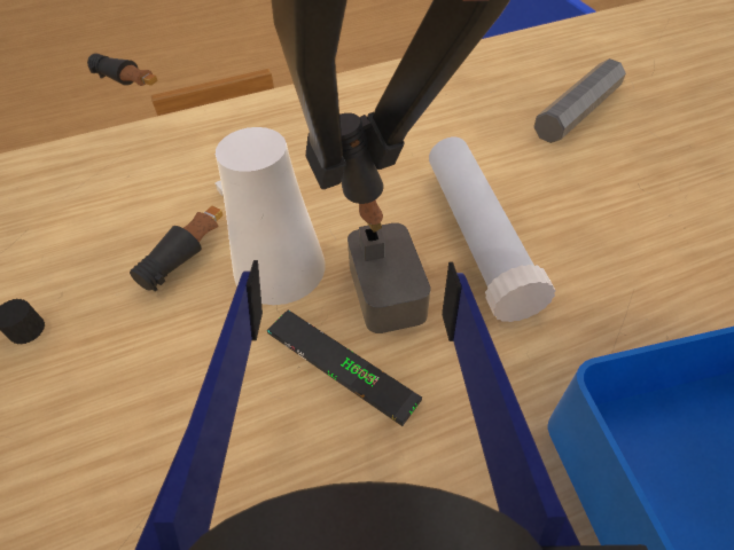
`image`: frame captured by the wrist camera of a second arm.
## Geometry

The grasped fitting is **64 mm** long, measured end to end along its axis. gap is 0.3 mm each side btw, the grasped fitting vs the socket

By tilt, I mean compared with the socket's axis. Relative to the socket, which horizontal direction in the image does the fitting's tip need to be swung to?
Left

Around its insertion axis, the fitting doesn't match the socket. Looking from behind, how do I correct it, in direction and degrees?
Clockwise by 14°

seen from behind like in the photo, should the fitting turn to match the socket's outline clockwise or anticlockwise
clockwise

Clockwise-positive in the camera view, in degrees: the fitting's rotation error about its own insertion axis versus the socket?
-14°

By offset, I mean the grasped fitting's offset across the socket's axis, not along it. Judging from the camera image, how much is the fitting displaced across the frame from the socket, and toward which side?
1.6 mm toward the right

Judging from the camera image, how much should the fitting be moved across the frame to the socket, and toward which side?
1.6 mm toward the left

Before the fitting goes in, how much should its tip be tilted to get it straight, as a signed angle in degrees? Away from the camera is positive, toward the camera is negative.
-2°
